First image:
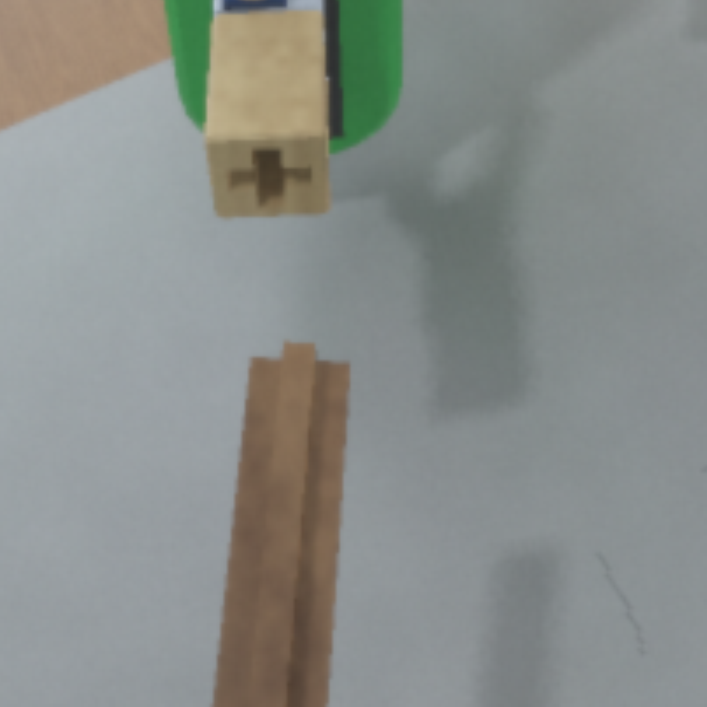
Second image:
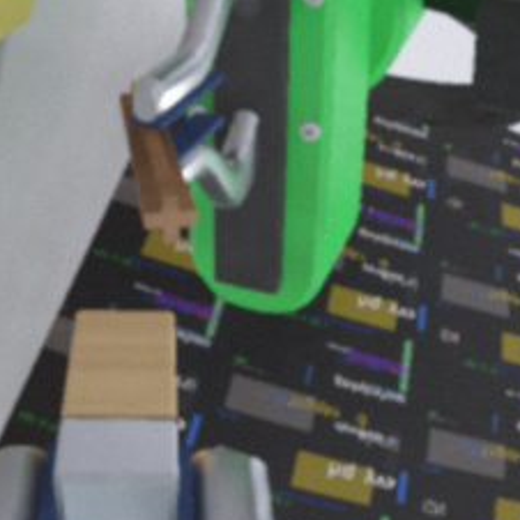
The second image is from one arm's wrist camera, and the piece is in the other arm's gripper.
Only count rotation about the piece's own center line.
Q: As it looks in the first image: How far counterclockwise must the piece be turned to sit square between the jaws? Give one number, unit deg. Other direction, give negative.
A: 0
